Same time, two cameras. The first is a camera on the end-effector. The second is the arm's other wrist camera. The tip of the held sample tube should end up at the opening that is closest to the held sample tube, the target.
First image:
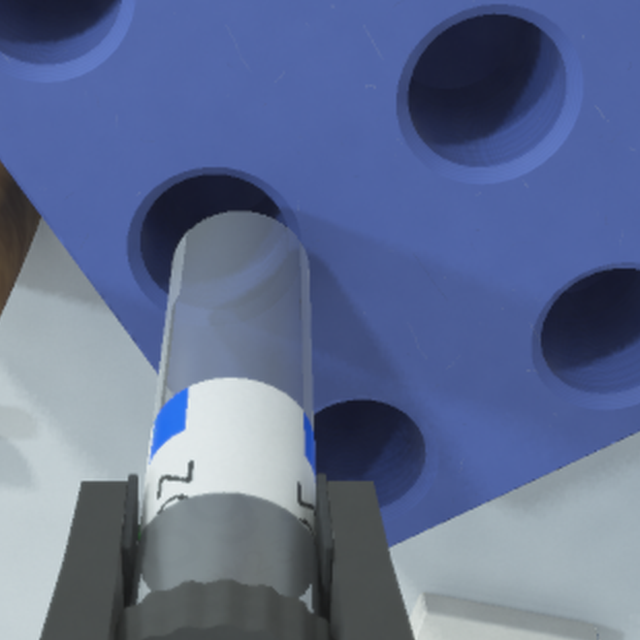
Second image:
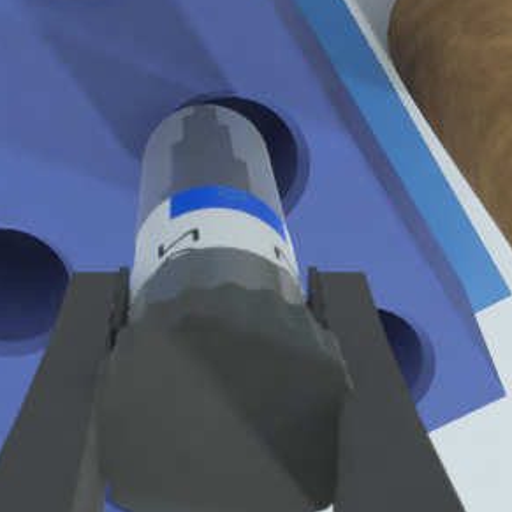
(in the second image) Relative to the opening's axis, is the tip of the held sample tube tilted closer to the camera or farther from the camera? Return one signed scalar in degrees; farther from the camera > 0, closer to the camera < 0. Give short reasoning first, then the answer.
Tip at (205, 164)
50 mm back along its center line: (214, 282)
If it were straight, that would be at (201, 319)
The difference has a component of 35.0 px closer to the camera
At about 6.84 px/mm, that's 35.0 / 6.84 = 5.1 mm
Its back end leans asin(5.1 / 50) = 6° that way, so its tip points farther from the camera
=> 6

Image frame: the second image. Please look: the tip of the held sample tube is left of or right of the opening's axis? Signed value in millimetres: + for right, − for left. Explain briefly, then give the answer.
Tip at (205, 164), opening at (230, 165)
Gap along the axis ≈ 3.2 mm
Pushed straight in, it lands at (205, 157)
Its miss has a component of 24.1 px left
Scale that way ≈ 5.86 px/mm
Offset = 24.1 / 5.86 = 4.1 mm
=> -4.1

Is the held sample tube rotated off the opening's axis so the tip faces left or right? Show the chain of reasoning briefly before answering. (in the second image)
Tip at (205, 164)
50 mm back along its center line: (214, 282)
If it were straight, that would be at (201, 319)
The difference has a component of 13.0 px right
At about 7.83 px/mm, that's 13.0 / 7.83 = 1.7 mm
Its back end leans asin(1.7 / 50) = 2° that way, so its tip points left
=> Left

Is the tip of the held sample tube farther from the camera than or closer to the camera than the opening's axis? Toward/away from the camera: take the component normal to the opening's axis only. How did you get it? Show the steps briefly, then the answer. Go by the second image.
The second image: tip at (205, 164), opening at (230, 165)
The first image: tip at (240, 267), opening at (214, 249)
Let g be the gap along the axis, d the offset away from the second image's camera, and s the offset to the right in the second image
s ≈ -4.1 mm
In the second image it looks -0.3 mm out along the axis: 0.4 g + 0.92 d + 0.02 s = -0.3
In the first image it looks 2.8 mm out along the axis: 0.43 g - 0.9 d + 0.02 s = 2.8
Solving: g = 3.2 mm, d = -1.6 mm
=> Closer
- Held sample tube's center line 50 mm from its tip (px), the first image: (230, 479)
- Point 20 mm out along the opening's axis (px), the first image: (213, 309)
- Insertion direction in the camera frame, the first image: [0.00, -0.51, 0.86]
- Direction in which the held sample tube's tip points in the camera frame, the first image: [0.03, -0.60, 0.80]
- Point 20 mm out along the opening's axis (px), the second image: (231, 217)
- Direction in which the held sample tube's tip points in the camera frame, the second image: [-0.03, -0.32, 0.95]
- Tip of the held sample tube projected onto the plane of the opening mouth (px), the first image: (240, 258)

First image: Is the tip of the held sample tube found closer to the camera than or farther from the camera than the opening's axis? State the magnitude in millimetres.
Farther, 1.6 mm

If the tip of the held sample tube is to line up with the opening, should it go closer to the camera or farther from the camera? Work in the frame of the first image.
Closer
